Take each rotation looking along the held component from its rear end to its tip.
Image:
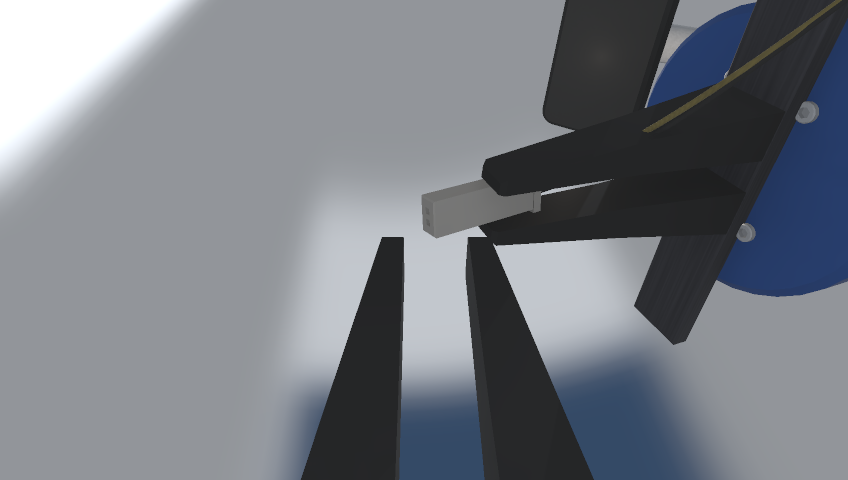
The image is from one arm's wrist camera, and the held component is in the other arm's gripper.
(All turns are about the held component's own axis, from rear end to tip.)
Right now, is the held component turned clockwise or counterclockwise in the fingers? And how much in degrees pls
clockwise, 14°

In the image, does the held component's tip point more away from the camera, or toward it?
toward

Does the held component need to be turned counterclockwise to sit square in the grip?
yes
